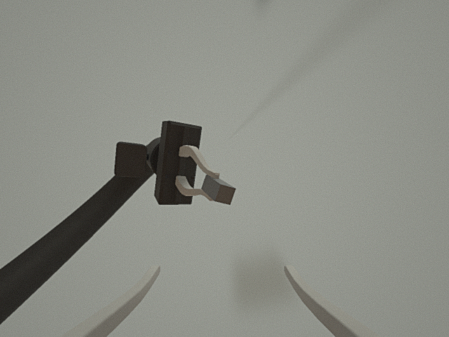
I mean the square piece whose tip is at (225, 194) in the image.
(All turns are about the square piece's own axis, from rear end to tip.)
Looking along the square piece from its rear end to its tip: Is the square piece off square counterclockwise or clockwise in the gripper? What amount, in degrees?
11.2 deg counterclockwise

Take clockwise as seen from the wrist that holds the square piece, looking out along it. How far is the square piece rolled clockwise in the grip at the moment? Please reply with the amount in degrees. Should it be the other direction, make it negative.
-11.2

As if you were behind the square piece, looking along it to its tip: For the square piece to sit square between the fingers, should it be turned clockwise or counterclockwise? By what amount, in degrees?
11.2 deg clockwise

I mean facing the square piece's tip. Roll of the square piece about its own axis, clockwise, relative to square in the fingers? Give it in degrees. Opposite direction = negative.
11.2
